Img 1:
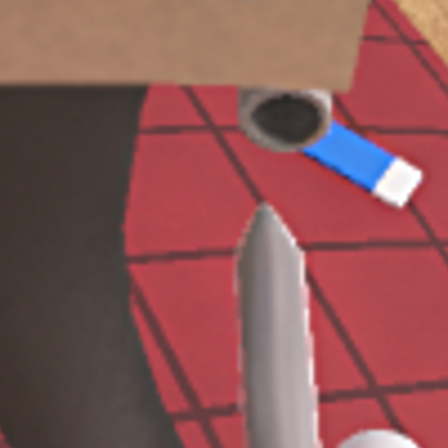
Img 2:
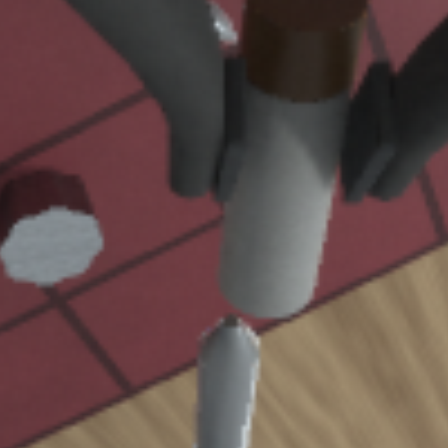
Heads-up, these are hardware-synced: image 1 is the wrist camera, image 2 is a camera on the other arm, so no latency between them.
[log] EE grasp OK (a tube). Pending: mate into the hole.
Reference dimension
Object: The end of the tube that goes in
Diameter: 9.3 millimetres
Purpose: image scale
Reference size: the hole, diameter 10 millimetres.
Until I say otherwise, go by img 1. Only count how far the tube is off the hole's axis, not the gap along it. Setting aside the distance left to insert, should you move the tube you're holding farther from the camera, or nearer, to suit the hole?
Nearer
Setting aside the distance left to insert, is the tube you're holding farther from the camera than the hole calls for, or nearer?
Farther
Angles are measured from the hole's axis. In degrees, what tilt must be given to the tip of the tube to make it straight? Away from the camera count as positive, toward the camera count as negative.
+6°
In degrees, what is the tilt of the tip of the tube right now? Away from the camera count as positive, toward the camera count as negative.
-6°
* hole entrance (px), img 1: [285, 121]
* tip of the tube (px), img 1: [263, 209]
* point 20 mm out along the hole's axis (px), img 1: [293, 220]
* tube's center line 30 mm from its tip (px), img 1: [277, 396]
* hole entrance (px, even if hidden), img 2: [266, 280]
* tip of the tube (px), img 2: [232, 320]
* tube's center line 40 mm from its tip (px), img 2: [221, 435]
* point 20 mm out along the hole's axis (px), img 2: [253, 363]
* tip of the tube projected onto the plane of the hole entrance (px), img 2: [239, 258]
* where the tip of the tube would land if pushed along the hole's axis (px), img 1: [259, 138]
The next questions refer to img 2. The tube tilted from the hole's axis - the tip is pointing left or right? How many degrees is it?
left, 1 degree
